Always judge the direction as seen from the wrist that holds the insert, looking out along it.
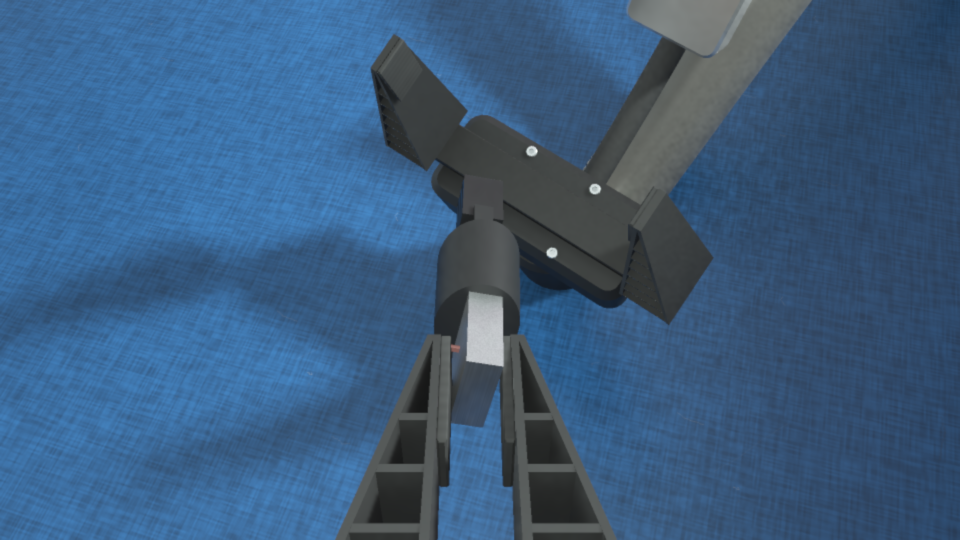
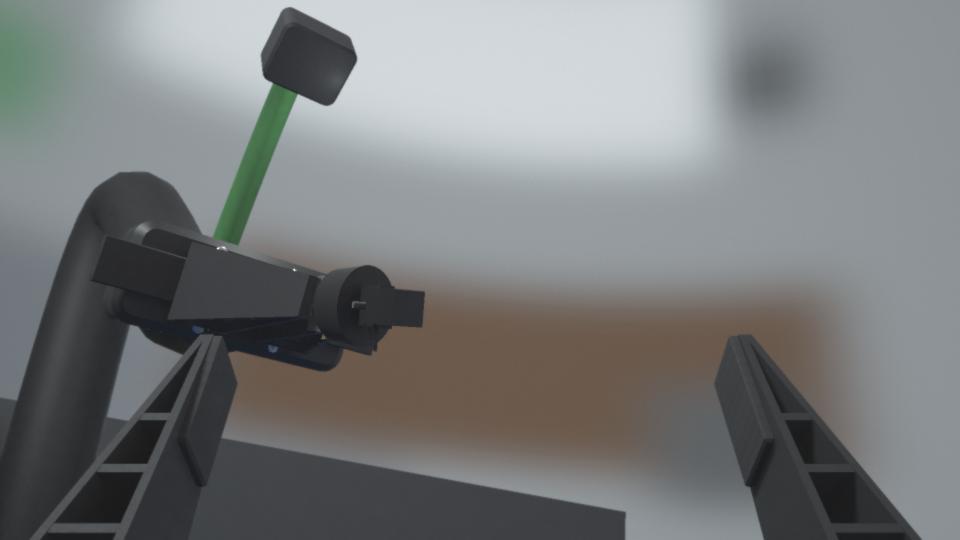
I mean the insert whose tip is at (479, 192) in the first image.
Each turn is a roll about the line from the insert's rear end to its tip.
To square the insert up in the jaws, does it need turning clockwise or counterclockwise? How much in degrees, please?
11° counterclockwise

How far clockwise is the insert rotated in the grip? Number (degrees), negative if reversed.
11
